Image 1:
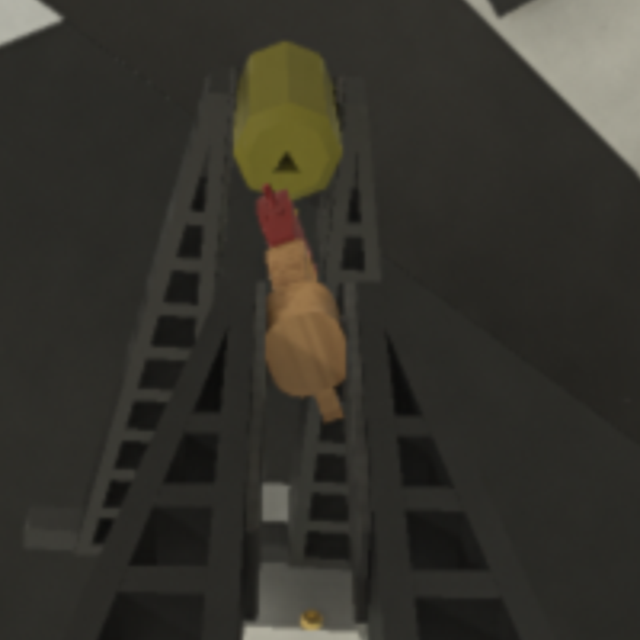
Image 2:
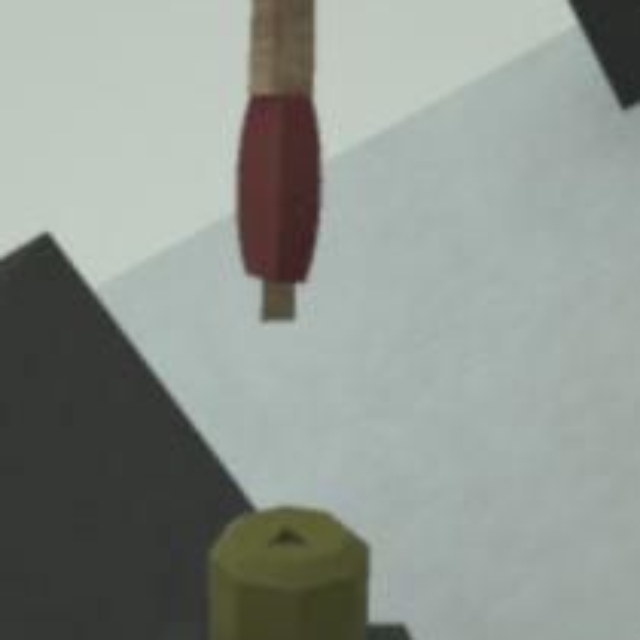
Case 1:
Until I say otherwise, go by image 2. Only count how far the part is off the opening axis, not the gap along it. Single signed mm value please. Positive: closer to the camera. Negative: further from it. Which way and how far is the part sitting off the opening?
-5

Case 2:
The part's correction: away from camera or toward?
Toward the camera.

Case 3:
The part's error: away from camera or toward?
Away from the camera.

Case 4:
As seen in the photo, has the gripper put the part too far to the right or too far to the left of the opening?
It has put it too far to the left.

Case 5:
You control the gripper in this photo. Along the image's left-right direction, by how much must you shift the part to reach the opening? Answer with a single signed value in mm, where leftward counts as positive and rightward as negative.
-2 mm

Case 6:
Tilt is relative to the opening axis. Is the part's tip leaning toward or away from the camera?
It's leaning toward the camera.

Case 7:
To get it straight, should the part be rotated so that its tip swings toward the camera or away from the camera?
Away from the camera

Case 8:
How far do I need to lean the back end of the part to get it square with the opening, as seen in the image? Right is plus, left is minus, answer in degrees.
-1.8°

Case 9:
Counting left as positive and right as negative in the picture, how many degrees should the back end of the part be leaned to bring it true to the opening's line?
1.8°

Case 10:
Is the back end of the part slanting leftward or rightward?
It slants rightward.
